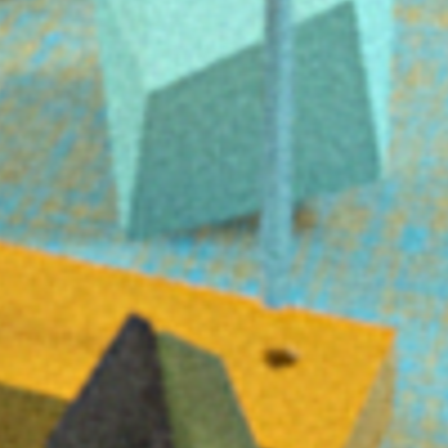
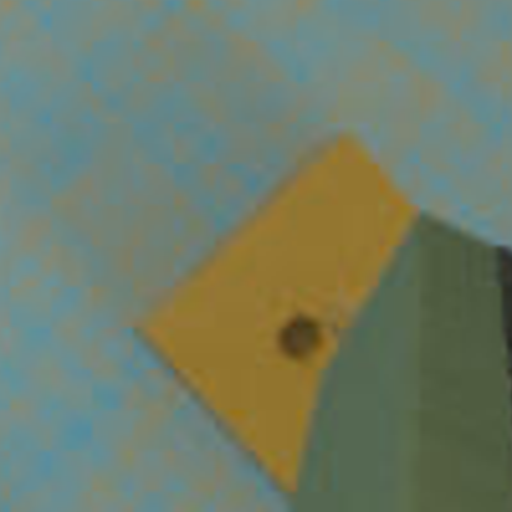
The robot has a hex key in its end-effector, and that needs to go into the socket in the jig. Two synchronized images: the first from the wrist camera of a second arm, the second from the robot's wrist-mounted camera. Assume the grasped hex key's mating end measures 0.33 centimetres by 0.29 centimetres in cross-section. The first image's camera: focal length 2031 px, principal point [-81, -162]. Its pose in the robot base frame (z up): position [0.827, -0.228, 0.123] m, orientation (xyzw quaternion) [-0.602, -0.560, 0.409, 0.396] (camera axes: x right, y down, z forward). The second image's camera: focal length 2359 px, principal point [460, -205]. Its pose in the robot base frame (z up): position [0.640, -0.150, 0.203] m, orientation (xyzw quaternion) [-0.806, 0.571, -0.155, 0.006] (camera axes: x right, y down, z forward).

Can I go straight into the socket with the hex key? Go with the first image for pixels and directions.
Not yet. Tilt the hex key's back end 2.7 degrees nearer to the camera, pivoting on its tip. Roll it 22.2 degrees clockwise, as seen from its back end. Move the hex key 1 mm to the right and 3 mm further from the camera. Then guide it straight in.

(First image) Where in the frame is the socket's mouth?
[279, 356]

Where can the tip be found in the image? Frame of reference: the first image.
[274, 303]

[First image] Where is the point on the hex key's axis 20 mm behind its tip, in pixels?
[276, 128]

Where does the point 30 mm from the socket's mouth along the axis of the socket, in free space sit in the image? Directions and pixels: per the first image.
[283, 106]

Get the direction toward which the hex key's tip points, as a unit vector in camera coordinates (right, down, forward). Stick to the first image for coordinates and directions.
[0.04, 0.95, 0.31]

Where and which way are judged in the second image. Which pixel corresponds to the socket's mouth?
[301, 337]

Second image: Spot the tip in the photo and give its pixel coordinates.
[340, 317]

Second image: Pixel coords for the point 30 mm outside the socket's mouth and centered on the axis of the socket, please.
[372, 350]

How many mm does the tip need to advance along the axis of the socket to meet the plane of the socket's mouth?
8 mm

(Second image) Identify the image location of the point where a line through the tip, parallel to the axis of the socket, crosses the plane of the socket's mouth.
[321, 315]

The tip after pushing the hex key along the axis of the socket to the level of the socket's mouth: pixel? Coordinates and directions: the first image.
[273, 370]
